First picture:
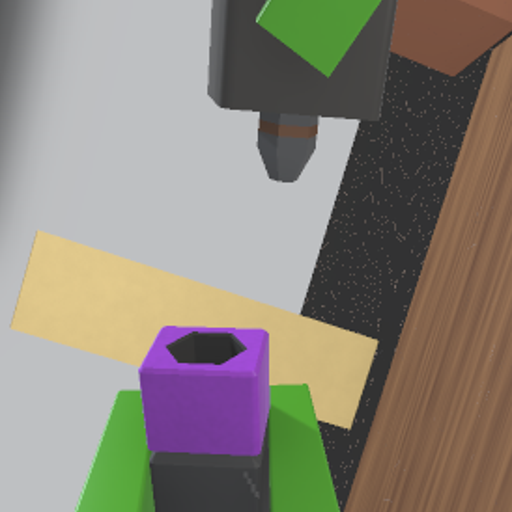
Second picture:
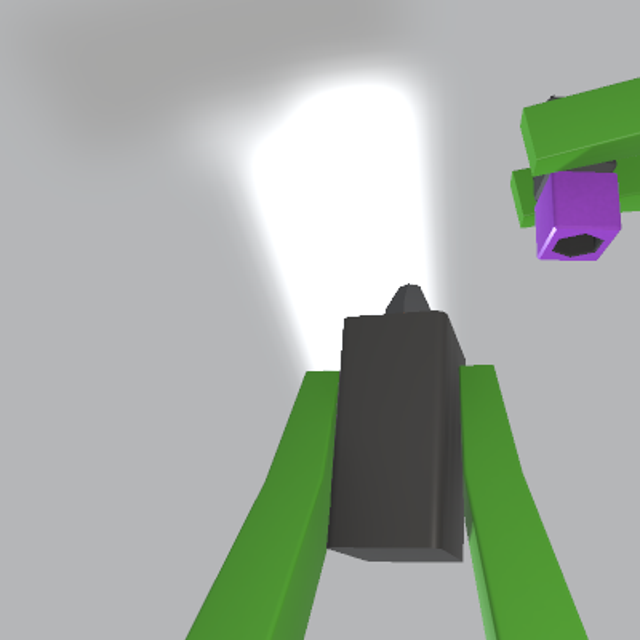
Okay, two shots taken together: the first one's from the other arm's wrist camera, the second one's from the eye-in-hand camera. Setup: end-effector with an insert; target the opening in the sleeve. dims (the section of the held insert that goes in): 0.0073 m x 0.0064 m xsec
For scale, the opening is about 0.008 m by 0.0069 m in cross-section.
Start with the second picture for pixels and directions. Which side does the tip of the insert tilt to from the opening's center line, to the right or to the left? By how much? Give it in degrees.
2° right
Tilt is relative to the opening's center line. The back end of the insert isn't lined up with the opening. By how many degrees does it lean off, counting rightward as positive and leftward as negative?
-2°
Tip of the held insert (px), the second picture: (411, 289)
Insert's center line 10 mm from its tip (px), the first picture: (291, 93)
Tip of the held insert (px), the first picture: (283, 179)
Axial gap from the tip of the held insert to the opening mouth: 10.3 mm
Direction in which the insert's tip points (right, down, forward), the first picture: [-0.10, 0.87, 0.49]
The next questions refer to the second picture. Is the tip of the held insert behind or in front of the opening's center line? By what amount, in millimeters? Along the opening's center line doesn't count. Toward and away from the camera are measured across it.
10.9 mm in front
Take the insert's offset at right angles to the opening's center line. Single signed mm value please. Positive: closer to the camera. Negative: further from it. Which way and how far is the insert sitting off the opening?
10.9
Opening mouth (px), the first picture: (206, 347)
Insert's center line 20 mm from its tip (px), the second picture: (405, 418)
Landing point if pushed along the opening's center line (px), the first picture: (283, 258)
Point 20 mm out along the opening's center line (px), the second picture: (585, 364)
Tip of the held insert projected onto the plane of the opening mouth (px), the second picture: (410, 224)
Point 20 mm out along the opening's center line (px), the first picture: (193, 144)
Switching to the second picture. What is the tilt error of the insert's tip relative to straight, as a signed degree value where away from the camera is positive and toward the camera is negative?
+6°
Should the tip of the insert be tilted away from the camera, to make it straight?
No
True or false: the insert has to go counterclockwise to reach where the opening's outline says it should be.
False.
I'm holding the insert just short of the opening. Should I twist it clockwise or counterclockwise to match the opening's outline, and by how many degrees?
Clockwise, 16 degrees.
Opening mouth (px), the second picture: (577, 245)
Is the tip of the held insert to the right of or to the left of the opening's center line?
Left
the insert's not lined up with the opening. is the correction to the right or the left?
to the right
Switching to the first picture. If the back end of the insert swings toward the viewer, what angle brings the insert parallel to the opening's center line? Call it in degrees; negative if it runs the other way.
2
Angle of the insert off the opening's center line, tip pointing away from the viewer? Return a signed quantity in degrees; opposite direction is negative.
-2
